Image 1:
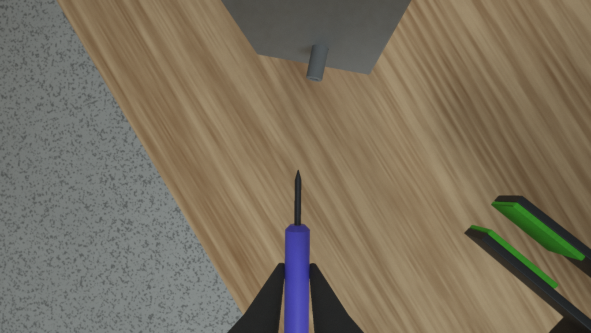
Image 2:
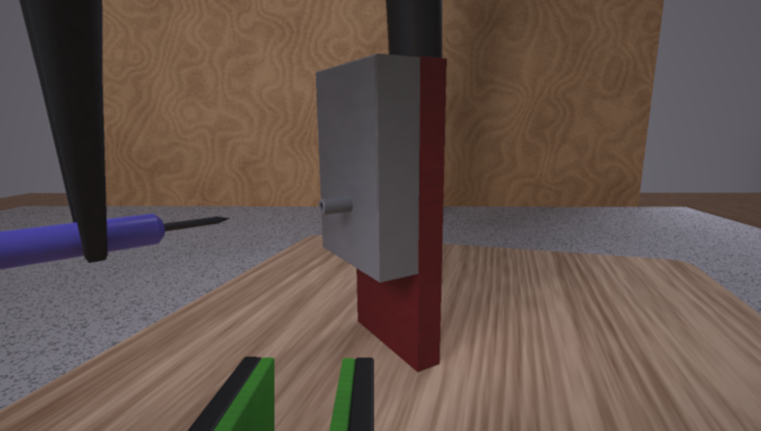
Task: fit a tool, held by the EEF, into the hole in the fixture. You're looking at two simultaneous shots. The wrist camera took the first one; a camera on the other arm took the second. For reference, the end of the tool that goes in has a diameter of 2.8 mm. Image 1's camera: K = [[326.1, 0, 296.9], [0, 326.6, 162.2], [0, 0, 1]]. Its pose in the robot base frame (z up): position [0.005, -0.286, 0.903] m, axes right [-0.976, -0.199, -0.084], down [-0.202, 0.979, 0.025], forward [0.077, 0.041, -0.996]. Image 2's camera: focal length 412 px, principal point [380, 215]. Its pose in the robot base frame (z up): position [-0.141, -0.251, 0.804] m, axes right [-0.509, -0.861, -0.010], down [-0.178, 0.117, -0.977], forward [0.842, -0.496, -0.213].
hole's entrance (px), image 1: [313, 79]
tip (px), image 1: [298, 169]
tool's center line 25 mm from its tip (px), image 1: [297, 230]
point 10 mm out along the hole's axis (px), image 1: [308, 104]
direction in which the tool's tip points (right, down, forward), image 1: [0.01, -1.00, -0.01]
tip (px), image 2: [229, 218]
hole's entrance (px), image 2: [321, 207]
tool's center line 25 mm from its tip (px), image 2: [153, 229]
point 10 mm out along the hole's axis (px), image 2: [298, 209]
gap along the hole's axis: 36.8 mm
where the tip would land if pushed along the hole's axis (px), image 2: [322, 207]
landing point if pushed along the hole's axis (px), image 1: [316, 80]
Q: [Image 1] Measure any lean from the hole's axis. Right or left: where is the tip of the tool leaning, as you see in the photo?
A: left
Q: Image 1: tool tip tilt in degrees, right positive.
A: -11
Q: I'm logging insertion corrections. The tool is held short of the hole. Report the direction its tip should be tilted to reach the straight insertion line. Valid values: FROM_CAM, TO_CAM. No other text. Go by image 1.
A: TO_CAM
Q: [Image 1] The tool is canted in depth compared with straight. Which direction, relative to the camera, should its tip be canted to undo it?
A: Toward the camera
